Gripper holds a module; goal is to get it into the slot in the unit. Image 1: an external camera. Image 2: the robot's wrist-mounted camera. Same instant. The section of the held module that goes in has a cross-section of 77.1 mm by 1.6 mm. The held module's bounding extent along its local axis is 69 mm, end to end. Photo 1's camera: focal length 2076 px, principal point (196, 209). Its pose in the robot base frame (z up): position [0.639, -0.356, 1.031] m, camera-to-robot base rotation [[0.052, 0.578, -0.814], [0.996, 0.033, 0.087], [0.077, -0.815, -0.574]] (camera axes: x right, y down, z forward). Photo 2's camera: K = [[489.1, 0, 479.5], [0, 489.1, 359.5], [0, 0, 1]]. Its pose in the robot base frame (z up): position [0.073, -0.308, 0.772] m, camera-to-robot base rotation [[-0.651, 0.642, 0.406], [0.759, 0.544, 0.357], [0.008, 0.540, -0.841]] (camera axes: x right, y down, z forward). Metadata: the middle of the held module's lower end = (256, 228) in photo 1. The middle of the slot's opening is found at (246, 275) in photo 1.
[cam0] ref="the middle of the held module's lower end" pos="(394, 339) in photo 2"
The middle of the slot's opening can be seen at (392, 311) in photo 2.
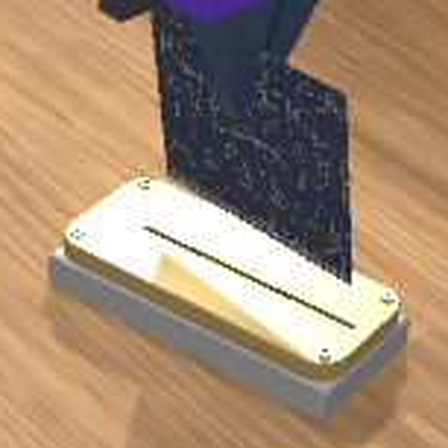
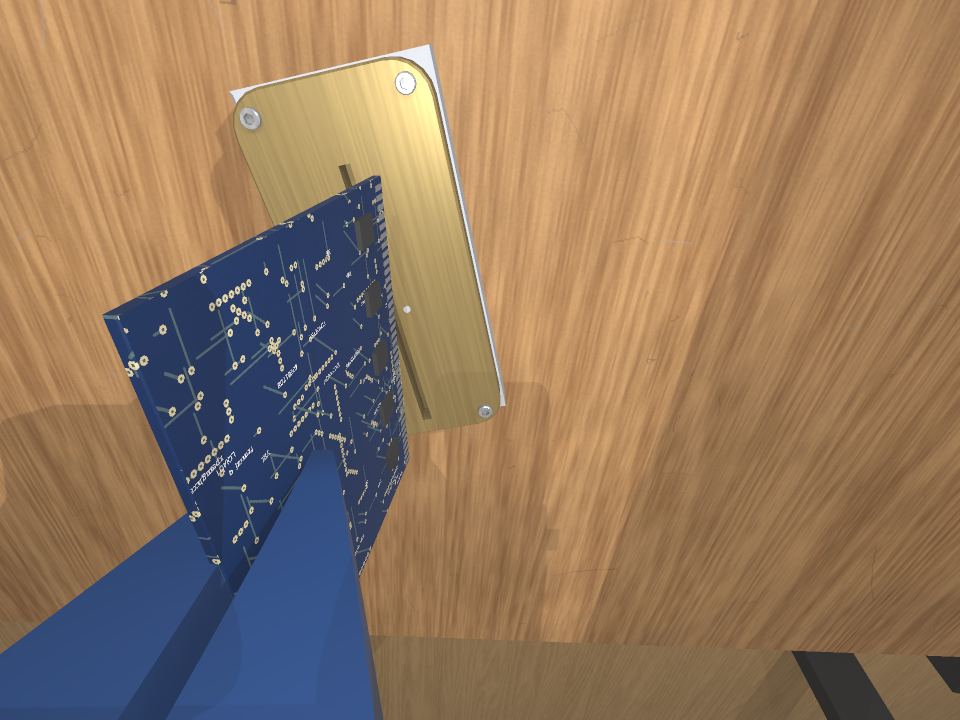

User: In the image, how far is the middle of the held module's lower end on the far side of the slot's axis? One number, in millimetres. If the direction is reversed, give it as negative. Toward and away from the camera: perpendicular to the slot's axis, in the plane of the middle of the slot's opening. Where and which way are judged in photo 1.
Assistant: 3

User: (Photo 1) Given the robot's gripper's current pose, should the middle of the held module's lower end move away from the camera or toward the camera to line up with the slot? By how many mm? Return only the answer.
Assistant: 3 mm toward

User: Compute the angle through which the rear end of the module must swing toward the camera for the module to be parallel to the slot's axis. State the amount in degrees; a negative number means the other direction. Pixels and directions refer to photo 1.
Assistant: -6

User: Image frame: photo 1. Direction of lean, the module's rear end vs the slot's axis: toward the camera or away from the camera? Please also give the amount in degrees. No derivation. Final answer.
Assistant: 6° toward

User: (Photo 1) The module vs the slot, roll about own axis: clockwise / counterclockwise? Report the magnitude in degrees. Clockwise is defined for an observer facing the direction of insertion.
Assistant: 11° clockwise

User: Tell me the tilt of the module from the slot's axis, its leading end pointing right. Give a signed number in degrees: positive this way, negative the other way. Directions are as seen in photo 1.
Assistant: 8

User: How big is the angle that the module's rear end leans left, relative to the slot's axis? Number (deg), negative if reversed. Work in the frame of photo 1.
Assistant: 8
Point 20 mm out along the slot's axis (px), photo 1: (252, 223)
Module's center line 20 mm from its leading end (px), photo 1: (253, 177)
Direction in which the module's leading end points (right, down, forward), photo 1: [0.07, 0.76, 0.64]
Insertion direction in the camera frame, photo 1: [-0.08, 0.82, 0.57]
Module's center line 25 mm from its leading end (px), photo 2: (356, 395)
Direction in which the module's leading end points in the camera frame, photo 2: [0.16, -0.50, 0.85]
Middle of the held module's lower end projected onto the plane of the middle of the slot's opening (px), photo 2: (402, 309)
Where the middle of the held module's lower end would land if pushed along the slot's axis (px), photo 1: (251, 271)
